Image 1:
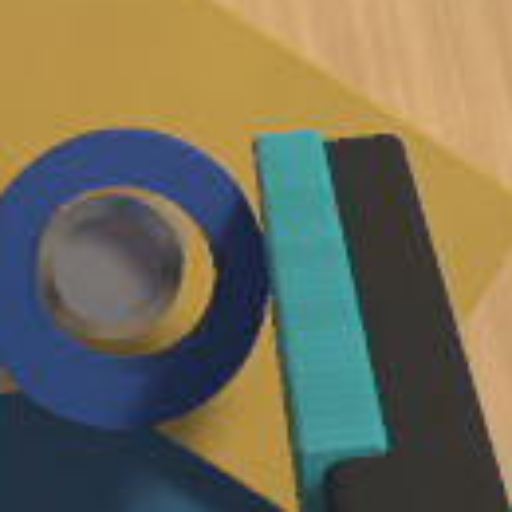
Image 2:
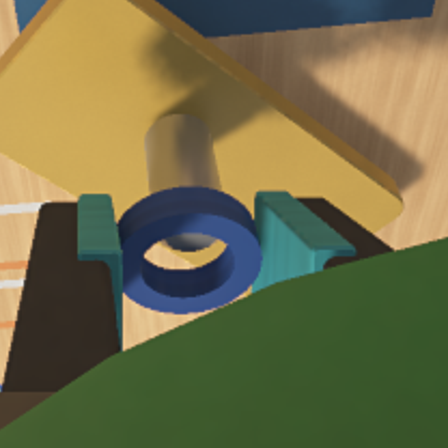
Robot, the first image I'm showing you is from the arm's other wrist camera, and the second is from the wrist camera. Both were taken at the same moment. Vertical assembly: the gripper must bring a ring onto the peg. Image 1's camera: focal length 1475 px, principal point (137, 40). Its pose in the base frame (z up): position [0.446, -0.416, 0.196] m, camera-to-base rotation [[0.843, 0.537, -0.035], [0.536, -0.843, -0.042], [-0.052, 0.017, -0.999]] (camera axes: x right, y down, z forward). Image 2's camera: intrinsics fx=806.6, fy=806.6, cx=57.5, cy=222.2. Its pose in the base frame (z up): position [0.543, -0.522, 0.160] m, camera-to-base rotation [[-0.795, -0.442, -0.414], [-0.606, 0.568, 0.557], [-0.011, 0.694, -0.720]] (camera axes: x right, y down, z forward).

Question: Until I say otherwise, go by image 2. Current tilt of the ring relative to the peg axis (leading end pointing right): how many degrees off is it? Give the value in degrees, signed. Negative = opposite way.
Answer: 0
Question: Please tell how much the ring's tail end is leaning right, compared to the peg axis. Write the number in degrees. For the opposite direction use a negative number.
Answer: 0
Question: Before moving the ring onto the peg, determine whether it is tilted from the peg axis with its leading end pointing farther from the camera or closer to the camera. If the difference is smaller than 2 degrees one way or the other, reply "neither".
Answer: neither
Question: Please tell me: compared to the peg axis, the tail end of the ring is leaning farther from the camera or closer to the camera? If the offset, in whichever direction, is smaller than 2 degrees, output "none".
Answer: none
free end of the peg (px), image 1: (108, 270)
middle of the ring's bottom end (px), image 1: (124, 267)
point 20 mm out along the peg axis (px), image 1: (93, 307)
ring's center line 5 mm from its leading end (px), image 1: (121, 276)
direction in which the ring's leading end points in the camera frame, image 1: [0.05, -0.02, 1.00]
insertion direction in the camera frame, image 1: [0.05, -0.02, 1.00]
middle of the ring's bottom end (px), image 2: (183, 238)
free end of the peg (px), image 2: (191, 232)
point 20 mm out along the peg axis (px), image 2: (203, 307)
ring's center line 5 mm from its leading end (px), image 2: (185, 256)
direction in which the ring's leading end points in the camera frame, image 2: [0.01, -0.69, 0.72]
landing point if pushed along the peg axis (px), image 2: (182, 233)
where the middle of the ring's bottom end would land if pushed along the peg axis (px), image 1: (125, 265)
